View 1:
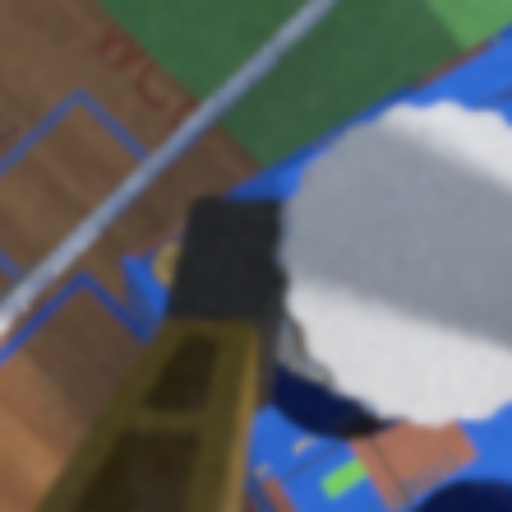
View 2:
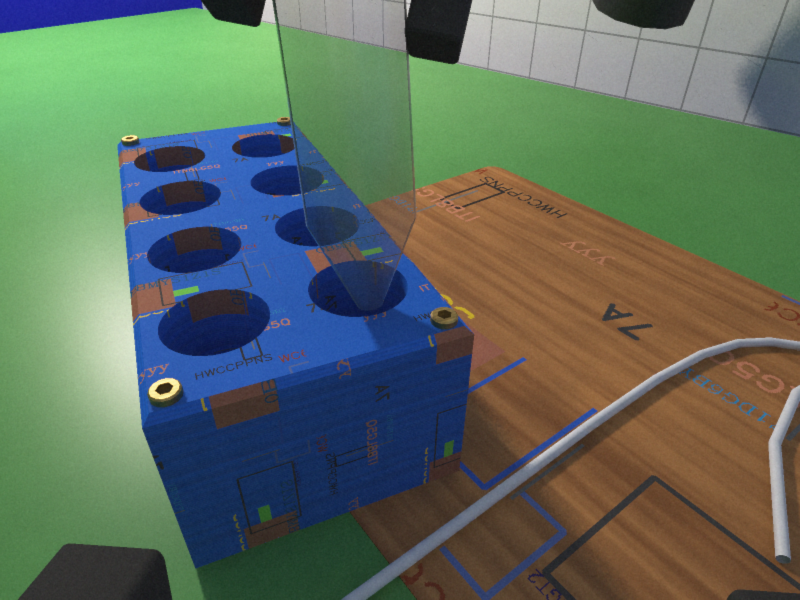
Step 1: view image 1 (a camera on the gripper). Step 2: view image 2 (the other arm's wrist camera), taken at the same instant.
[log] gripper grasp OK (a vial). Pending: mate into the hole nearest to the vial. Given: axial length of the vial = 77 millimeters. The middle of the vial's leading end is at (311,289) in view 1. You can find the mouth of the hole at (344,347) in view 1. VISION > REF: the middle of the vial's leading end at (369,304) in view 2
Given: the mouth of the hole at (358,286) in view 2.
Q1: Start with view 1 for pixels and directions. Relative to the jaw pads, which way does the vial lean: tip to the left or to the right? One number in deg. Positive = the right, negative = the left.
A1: -12
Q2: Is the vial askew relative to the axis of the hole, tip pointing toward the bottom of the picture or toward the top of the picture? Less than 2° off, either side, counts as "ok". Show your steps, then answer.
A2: Tip at (311,289)
50 mm back along its center line: (385,274)
If it were straight, that would be at (348,229)
The difference has a component of 43.7 px toward the bottom of the picture
At about 8.75 px/mm, that's 43.7 / 8.75 = 5.0 mm
Its back end leans asin(5.0 / 50) = 6° that way, so its tip points toward the top of the picture
Answer: up
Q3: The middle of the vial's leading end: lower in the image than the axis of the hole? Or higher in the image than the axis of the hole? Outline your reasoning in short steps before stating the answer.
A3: Tip at (311,289), hole at (344,347)
Gap along the axis ≈ 0.6 mm
Pushed straight in, it lands at (311,290)
Its miss has a component of 56.0 px toward the top of the picture
Scale that way ≈ 7.09 px/mm
Offset = 56.0 / 7.09 = 7.9 mm
Answer: higher
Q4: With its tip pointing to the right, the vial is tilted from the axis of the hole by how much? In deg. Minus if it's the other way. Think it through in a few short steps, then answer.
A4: Tip at (311,289)
50 mm back along its center line: (385,274)
If it were straight, that would be at (348,229)
The difference has a component of 37.4 px to the right
At about 8.74 px/mm, that's 37.4 / 8.74 = 4.3 mm
Its back end leans asin(4.3 / 50) = 5° that way, so its tip points to the left
Answer: -5
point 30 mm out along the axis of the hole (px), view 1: (369,321)
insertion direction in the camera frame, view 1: [-0.16, 0.15, 0.98]
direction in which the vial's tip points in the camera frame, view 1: [-0.24, 0.05, 0.97]
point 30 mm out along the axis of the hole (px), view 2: (353,180)
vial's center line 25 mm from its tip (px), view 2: (360,209)
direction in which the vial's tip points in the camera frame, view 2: [0.06, 0.87, 0.49]
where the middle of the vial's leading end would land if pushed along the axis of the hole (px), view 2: (369,306)
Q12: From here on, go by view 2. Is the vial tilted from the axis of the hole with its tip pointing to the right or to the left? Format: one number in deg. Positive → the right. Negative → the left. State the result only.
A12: +3
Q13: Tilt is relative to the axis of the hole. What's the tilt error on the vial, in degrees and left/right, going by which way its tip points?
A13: 3° right
